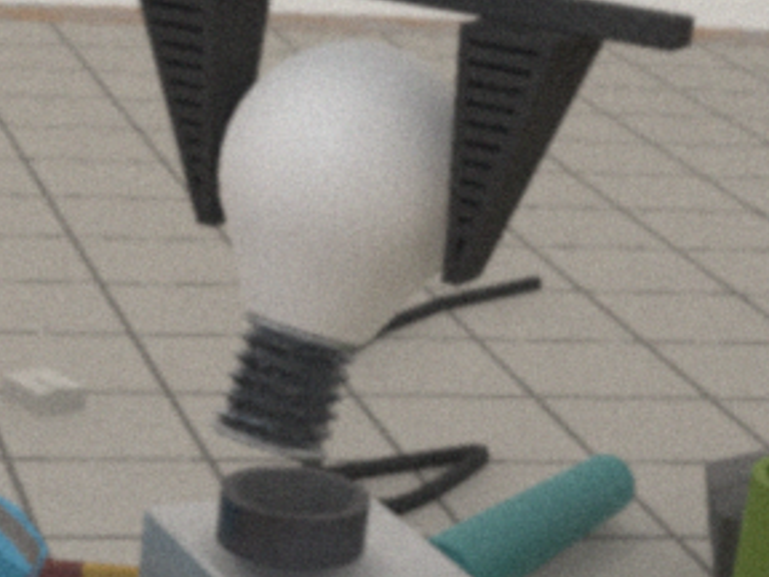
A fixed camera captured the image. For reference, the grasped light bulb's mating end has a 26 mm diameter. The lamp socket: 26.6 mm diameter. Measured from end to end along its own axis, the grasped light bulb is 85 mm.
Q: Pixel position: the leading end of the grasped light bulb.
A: (267, 444)

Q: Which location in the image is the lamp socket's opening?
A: (295, 491)

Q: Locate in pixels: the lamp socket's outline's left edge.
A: (232, 485)

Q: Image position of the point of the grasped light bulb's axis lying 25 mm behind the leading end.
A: (303, 330)

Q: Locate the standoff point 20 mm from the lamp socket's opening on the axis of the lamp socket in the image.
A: (304, 402)

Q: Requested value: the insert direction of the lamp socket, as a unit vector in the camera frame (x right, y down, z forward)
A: [-0.07, 0.92, 0.38]

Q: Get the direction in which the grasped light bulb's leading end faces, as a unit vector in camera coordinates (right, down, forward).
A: [-0.28, 0.94, 0.19]

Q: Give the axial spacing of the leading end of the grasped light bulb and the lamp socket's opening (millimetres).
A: 11.3

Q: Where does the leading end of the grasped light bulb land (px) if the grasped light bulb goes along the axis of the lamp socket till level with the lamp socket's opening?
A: (262, 495)

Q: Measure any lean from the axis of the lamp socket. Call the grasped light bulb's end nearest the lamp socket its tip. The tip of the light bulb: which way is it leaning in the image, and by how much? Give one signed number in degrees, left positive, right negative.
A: 11°

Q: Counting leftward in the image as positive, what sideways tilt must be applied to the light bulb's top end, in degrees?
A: 11°

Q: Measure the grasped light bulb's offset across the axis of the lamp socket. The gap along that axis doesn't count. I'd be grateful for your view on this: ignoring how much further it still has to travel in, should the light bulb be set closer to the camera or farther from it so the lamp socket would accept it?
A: farther

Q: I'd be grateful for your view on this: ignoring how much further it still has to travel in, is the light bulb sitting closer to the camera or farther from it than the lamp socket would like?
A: closer

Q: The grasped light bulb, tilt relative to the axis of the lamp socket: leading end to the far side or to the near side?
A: near side

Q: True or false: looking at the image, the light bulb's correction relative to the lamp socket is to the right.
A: True

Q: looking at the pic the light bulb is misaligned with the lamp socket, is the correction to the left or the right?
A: to the right
